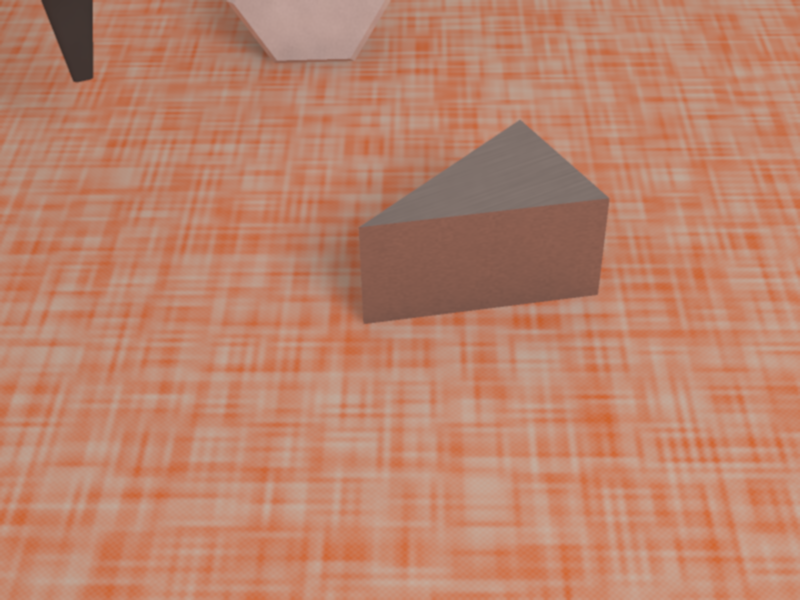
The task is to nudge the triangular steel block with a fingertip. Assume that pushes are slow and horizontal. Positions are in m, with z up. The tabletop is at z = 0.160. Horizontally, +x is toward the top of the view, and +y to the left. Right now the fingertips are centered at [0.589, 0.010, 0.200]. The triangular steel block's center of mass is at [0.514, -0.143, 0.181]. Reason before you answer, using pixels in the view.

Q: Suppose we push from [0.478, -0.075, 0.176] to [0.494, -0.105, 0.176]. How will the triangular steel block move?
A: Center of mass: [495, 229]
Path: [290, 315] to [385, 280]
The line of the push goes through the center of mass.
That leaves almost no lever to turn it.
Answer: It slides along with almost no turn.
